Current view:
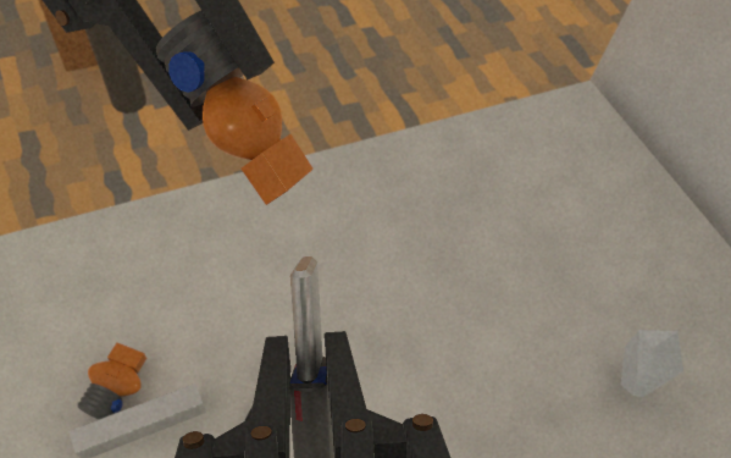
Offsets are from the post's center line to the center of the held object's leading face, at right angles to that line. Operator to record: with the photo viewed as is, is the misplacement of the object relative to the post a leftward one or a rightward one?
Leftward
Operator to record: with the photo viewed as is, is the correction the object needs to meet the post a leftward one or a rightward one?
Rightward
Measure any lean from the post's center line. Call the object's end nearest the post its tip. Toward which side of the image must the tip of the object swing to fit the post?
Left
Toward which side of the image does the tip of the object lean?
Right
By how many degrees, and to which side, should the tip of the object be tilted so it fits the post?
31° to the left
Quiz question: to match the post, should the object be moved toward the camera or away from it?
Toward it
